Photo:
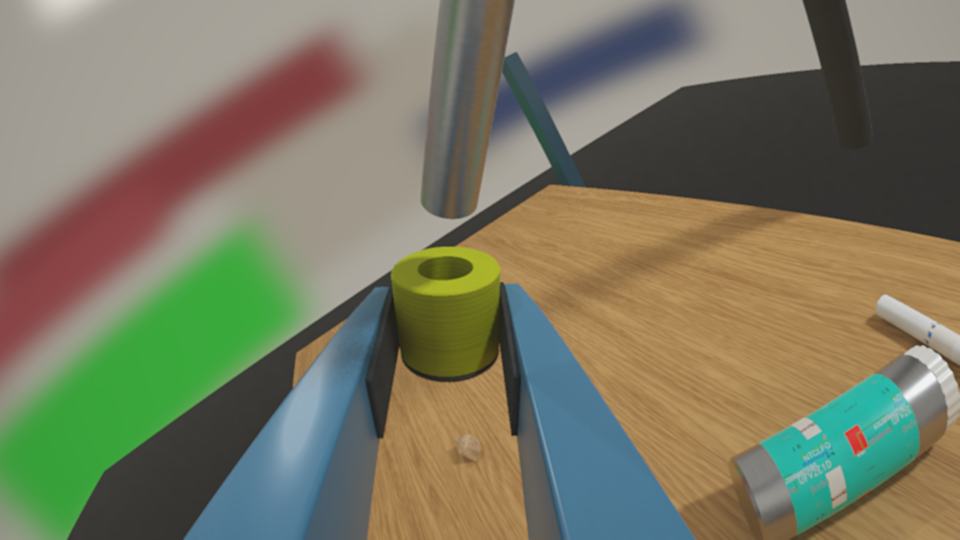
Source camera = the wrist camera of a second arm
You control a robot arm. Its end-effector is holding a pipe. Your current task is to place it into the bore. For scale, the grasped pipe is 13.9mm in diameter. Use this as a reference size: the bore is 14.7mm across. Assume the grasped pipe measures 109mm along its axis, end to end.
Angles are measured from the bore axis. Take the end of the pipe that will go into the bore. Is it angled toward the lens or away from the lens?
Away from the lens
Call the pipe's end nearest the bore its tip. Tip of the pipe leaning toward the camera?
No
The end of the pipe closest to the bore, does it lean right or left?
It leans left.
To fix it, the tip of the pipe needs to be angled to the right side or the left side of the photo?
It needs to be angled to the right side.
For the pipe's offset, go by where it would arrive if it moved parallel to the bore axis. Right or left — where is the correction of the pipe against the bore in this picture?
Left
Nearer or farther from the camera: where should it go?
farther
